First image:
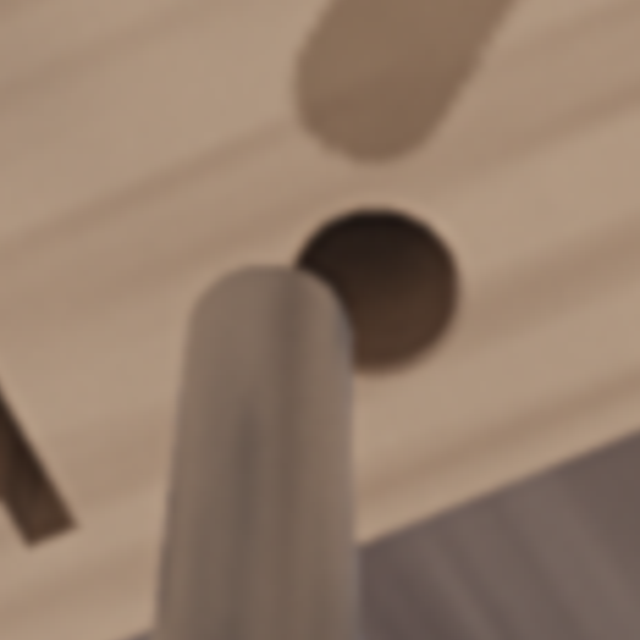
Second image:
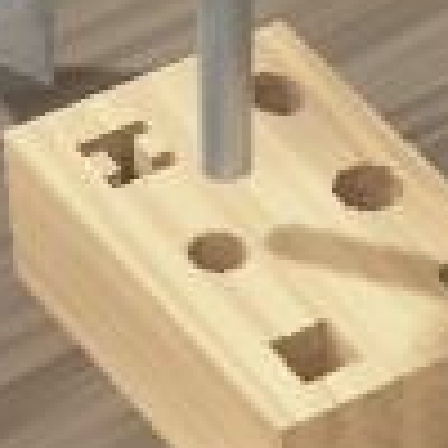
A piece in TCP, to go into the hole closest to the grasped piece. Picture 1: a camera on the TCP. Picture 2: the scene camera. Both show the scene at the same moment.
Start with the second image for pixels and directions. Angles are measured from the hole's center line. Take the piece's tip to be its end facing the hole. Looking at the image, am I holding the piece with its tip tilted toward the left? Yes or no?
Yes
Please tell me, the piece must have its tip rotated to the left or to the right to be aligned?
To the right.
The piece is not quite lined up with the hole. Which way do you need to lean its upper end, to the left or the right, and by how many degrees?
To the left, 2°
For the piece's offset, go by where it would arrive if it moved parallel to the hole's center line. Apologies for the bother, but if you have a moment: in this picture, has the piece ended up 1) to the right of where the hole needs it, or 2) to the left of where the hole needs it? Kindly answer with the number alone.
1
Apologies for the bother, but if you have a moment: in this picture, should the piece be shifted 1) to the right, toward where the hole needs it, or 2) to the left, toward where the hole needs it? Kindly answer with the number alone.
2
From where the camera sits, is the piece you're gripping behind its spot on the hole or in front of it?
Behind
